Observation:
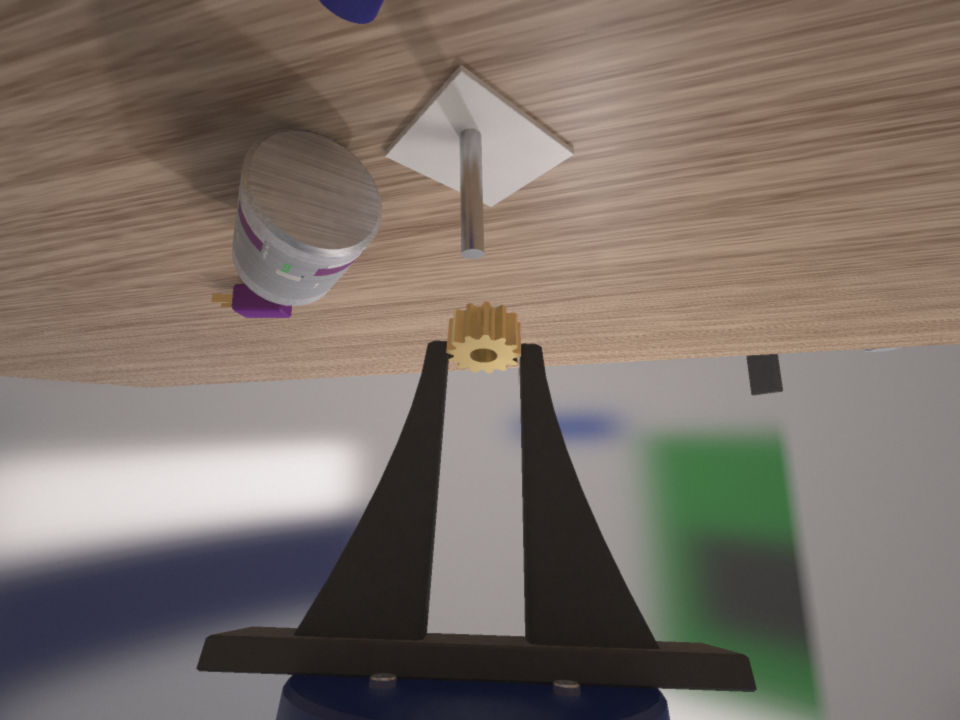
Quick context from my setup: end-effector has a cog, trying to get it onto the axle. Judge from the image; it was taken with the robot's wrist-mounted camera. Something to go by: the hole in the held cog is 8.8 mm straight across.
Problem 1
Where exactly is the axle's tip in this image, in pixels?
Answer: (472, 254)

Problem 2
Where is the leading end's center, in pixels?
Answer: (484, 324)

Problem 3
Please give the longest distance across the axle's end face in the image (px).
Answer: 23 px

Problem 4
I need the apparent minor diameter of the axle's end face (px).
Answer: 10 px

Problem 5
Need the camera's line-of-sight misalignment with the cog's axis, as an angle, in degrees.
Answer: 55°

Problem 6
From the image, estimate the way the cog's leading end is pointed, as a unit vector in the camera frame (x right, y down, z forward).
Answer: [0.03, -0.87, 0.49]

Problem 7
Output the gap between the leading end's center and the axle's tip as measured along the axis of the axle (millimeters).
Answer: 24.5 mm

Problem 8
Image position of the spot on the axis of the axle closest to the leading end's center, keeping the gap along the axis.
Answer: (474, 324)

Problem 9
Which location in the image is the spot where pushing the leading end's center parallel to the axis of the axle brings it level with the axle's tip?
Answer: (482, 253)

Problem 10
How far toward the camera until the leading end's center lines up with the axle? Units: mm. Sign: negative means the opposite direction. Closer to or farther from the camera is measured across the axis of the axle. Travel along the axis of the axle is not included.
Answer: -0.2

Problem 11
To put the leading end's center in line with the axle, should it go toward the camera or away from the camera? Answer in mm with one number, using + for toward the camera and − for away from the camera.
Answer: -0.2

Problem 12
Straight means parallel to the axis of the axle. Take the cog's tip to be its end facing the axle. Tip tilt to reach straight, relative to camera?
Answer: 21° toward the camera.

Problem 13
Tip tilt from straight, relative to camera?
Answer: 21° away from the camera.

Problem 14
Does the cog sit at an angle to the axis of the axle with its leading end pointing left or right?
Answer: right

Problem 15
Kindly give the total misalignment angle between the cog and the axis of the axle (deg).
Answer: 21°
